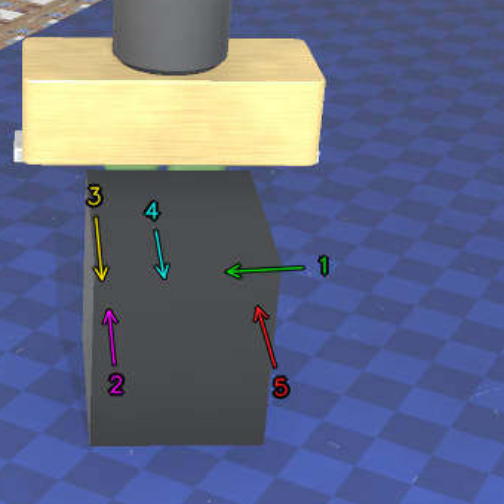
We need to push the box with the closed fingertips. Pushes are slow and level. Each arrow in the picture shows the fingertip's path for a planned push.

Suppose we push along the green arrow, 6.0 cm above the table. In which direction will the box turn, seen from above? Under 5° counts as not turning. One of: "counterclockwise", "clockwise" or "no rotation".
clockwise
